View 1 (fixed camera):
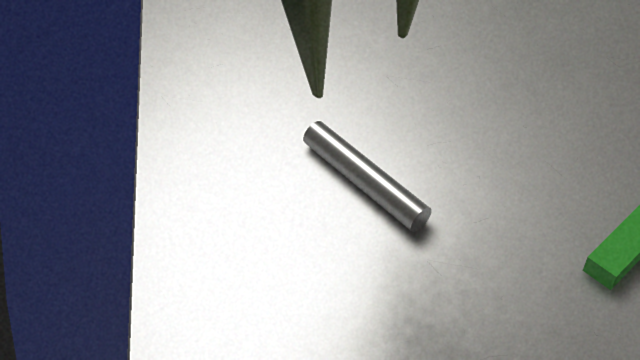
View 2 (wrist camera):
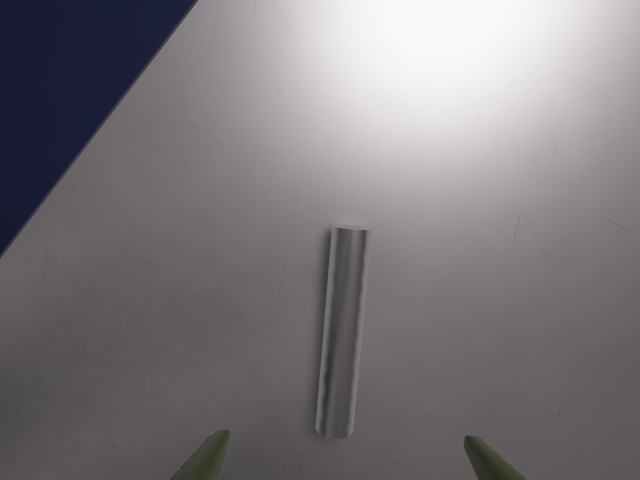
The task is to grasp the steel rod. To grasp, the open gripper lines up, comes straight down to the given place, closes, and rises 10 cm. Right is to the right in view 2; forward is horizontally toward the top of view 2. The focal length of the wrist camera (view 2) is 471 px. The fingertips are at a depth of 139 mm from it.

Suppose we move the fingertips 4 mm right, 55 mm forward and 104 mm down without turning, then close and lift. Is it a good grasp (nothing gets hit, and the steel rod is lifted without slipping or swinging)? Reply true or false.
false

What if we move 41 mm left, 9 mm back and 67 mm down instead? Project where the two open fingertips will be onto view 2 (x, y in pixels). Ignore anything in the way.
(165, 372) and (323, 376)

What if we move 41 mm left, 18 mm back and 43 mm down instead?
(146, 420) and (323, 424)

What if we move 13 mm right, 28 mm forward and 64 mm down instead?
(288, 290) and (451, 294)
